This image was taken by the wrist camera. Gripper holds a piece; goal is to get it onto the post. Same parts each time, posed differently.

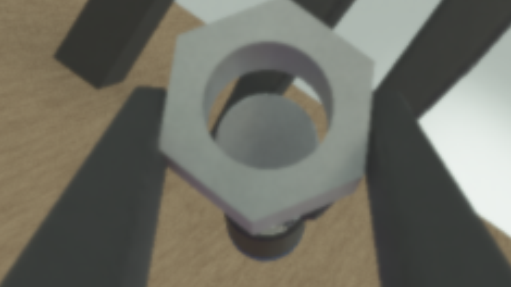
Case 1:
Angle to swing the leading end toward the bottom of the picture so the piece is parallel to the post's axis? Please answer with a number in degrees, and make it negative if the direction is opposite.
0
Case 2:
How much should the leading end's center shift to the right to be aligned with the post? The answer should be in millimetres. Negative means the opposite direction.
0.0
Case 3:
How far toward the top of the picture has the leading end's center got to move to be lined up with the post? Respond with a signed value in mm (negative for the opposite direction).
0.0
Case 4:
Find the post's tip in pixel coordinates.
x=267, y=143
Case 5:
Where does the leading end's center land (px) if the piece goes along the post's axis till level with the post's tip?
x=267, y=143
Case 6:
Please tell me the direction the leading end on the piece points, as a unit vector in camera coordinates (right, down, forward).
[0.02, 0.35, 0.94]

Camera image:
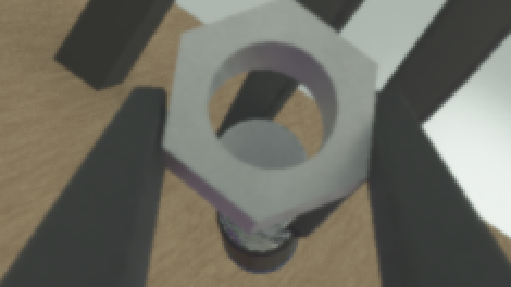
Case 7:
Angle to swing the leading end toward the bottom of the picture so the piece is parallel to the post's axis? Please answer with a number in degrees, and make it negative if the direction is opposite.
0
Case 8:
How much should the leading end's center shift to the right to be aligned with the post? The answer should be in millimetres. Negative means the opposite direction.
-0.8
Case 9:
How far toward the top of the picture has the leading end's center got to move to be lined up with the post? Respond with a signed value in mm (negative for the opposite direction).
-2.5
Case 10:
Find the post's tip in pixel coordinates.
x=259, y=167
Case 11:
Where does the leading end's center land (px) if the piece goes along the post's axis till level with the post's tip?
x=263, y=154
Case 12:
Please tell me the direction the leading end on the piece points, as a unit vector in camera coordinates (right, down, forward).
[-0.07, 0.35, 0.94]

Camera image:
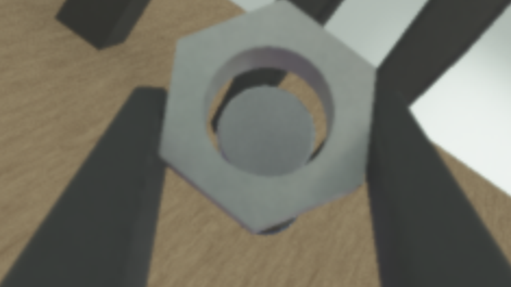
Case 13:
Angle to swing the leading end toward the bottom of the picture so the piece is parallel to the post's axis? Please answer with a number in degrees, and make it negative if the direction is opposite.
2
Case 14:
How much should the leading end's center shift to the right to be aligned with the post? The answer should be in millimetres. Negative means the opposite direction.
0.0
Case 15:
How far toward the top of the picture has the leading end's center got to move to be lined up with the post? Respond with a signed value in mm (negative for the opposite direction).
2.9
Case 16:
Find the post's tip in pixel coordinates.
x=266, y=133
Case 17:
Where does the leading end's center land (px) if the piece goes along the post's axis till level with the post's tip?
x=266, y=148
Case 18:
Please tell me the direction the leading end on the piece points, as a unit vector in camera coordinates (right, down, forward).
[0.00, 0.28, 0.96]

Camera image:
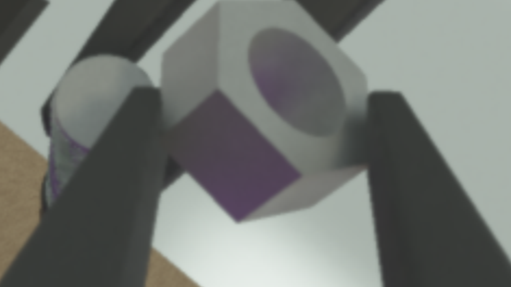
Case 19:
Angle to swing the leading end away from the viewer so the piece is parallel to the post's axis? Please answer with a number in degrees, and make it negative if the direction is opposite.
24
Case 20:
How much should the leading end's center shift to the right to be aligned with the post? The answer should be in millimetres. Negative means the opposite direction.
-23.1
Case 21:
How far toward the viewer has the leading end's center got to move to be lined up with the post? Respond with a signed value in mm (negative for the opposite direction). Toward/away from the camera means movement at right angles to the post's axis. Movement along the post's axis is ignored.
-0.9
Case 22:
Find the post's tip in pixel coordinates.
x=106, y=103
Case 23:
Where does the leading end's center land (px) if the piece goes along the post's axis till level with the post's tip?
x=224, y=151
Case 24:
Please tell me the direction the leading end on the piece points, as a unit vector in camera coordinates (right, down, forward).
[-0.61, 0.57, 0.56]

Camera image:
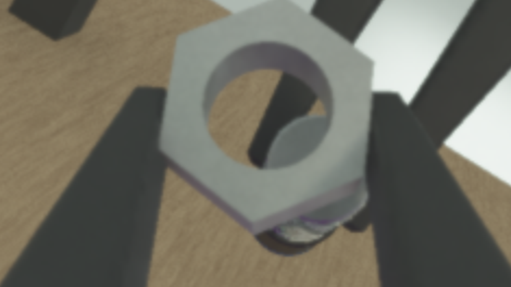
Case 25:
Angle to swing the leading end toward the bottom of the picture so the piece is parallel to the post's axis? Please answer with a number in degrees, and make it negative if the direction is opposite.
-3
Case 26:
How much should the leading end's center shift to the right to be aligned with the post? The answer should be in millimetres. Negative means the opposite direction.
9.7
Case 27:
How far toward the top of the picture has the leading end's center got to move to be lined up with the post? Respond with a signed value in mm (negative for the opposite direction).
-6.2
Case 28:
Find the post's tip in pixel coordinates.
x=321, y=167
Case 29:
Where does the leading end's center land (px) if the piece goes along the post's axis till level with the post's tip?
x=266, y=132
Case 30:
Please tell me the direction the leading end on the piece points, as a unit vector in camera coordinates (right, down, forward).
[0.02, 0.35, 0.94]

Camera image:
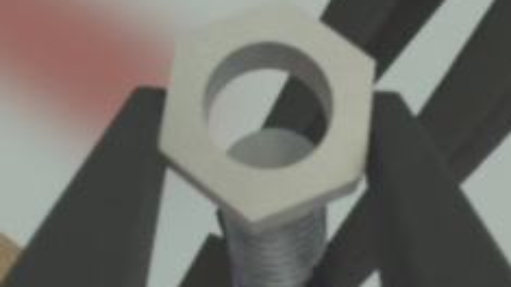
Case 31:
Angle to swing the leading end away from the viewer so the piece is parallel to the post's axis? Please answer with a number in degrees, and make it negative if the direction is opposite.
-21
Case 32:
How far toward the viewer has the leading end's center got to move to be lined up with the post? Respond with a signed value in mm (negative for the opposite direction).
3.9
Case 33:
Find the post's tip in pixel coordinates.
x=271, y=172
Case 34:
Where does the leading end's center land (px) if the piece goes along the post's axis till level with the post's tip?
x=269, y=153
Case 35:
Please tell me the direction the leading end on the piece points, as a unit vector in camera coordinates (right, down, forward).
[0.02, 0.35, 0.94]

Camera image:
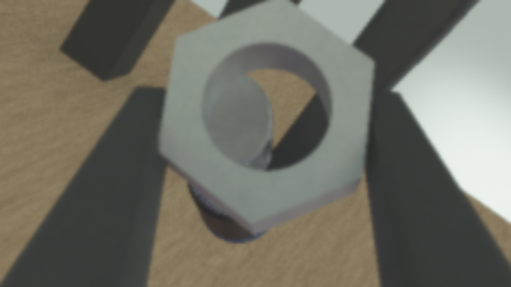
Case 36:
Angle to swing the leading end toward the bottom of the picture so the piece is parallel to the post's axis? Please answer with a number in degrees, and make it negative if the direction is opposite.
0
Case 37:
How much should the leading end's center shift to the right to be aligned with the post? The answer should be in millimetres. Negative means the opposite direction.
-8.9
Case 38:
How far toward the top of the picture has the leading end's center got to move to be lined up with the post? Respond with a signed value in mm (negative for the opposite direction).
3.7
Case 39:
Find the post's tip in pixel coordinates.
x=219, y=118
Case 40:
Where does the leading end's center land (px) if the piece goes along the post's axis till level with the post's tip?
x=268, y=137
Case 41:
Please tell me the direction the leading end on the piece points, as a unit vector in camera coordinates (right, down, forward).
[0.04, 0.33, 0.94]

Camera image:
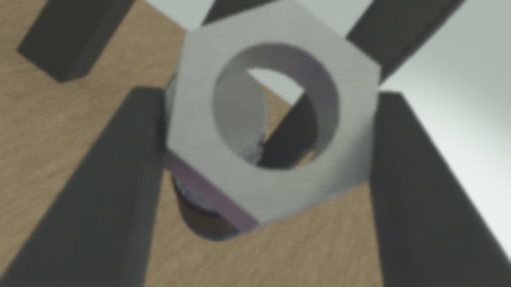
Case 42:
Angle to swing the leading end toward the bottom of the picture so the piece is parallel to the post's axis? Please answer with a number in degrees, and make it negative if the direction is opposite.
1
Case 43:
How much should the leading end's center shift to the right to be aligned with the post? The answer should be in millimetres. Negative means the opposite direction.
-7.9
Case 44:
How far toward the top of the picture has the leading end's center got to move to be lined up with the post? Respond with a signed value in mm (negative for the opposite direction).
4.4
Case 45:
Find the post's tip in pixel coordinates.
x=214, y=110
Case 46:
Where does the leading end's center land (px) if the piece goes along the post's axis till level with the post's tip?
x=258, y=134
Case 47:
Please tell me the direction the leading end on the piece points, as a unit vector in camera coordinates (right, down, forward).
[-0.14, 0.33, 0.93]
